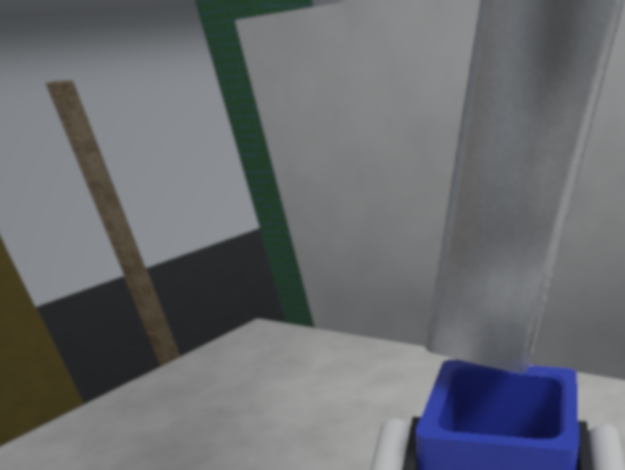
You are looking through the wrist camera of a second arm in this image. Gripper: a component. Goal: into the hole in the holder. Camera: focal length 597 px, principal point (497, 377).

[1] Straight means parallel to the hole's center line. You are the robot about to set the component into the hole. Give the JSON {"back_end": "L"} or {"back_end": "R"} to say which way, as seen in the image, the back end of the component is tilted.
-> {"back_end": "R"}

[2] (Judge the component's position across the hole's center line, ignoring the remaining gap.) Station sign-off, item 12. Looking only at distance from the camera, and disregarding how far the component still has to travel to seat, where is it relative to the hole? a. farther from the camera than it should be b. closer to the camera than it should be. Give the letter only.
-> a

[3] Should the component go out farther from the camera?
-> No

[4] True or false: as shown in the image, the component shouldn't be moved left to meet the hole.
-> True

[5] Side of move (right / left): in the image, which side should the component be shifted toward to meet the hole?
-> Right
